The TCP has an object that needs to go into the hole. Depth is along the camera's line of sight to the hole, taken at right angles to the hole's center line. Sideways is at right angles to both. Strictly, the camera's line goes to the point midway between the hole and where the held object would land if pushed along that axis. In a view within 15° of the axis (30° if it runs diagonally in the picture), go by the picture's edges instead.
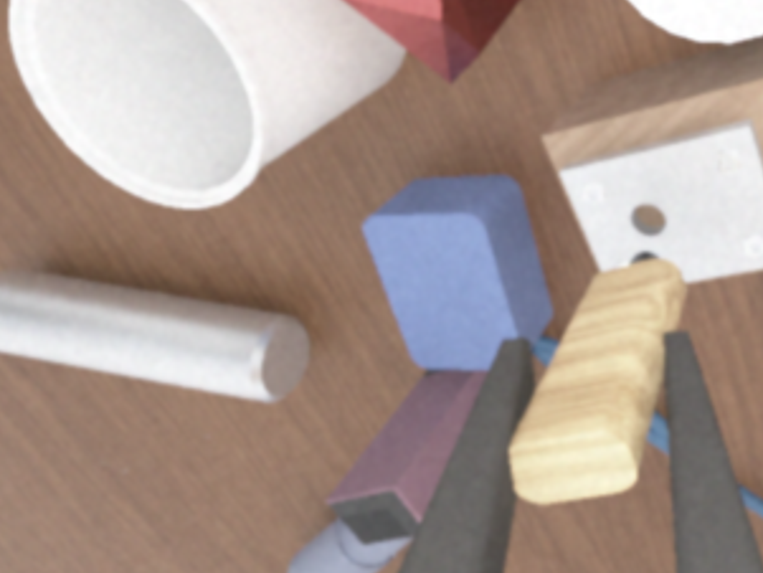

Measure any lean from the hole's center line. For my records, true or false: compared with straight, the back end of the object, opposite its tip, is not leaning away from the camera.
True

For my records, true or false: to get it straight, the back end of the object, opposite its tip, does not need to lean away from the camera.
False

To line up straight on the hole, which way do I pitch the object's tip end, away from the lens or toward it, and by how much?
Toward the lens, 5°

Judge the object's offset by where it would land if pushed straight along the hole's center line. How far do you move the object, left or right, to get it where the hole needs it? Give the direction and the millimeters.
3.8 mm left

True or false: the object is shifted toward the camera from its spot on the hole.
False

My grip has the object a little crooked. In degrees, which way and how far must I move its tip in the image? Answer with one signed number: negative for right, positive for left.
-2°
